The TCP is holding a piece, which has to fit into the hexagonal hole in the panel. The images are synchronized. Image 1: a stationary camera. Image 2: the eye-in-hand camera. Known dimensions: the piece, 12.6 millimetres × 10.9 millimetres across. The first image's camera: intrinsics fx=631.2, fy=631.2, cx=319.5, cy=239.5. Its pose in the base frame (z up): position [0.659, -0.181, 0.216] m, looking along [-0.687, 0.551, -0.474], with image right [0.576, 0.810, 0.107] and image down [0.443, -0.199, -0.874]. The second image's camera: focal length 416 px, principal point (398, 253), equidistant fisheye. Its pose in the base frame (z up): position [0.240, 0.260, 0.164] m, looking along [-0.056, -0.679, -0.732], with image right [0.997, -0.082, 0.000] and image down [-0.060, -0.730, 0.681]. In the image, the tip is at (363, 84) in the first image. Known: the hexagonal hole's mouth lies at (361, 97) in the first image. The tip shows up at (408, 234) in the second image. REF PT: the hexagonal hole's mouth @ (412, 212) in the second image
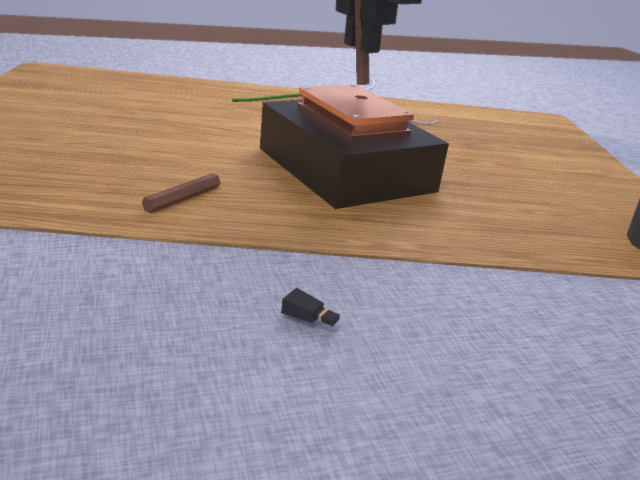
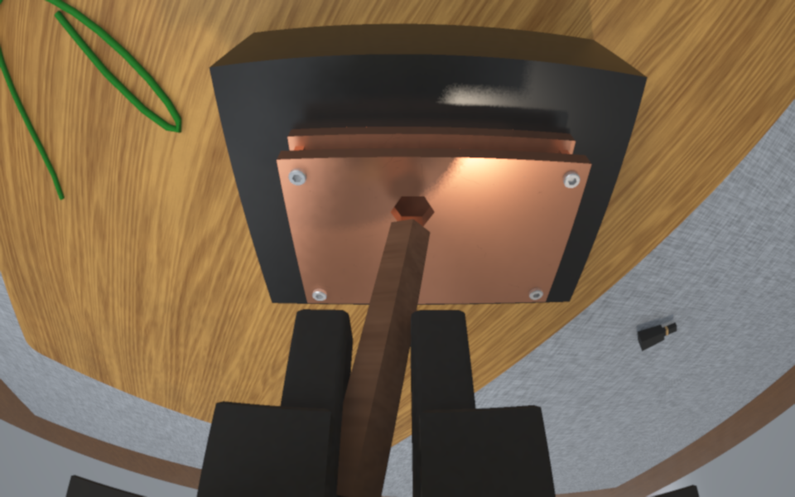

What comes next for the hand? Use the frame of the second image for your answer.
Swing the piece's back end 10° right and 4° toward the camera, pivoting on its tip. Roll it 19° clockwise, as seen from its back end. Move the piece 1.4 mm right and 0.8 mm away from the camera. Then push it straight in.
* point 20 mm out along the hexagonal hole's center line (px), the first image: (364, 74)
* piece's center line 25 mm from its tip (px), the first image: (362, 54)
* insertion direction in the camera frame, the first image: [-0.11, 0.87, 0.47]
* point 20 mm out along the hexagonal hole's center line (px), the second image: (414, 258)
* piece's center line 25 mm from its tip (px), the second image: (392, 308)
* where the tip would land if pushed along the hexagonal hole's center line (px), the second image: (407, 209)
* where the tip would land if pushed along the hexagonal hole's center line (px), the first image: (361, 96)
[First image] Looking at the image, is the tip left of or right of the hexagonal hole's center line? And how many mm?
left, 0.2 mm
